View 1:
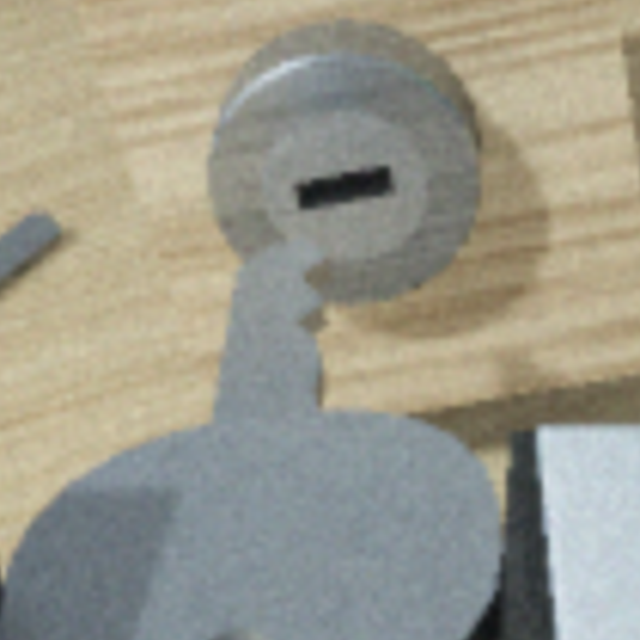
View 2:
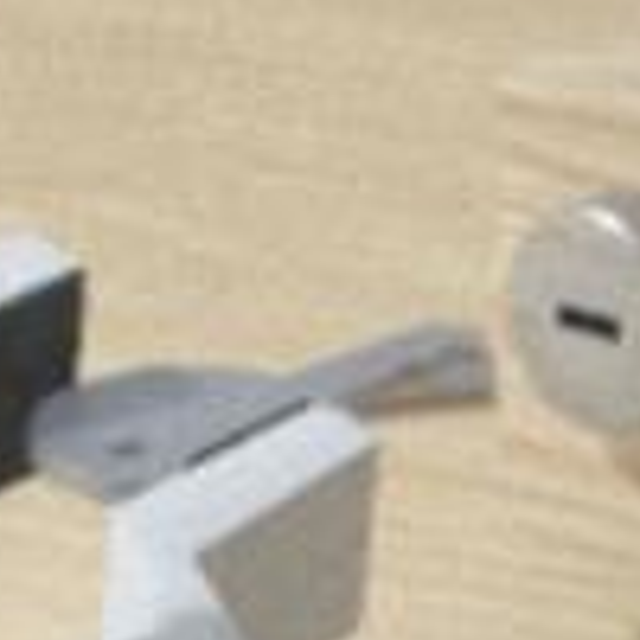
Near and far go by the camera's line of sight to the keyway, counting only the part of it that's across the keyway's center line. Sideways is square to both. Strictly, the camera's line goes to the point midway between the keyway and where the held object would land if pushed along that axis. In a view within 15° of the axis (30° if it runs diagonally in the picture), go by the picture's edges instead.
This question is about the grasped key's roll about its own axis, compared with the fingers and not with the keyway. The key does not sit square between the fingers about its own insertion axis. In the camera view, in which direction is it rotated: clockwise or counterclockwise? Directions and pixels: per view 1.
Counterclockwise
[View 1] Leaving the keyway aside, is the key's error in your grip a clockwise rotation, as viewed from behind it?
No
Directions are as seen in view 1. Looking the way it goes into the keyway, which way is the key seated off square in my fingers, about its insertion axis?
Counterclockwise
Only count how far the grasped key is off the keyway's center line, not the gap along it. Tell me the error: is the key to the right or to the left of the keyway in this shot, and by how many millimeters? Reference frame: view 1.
To the left, 3.4 millimeters
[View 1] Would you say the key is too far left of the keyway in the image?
Yes
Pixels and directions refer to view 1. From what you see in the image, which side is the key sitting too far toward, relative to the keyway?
The left
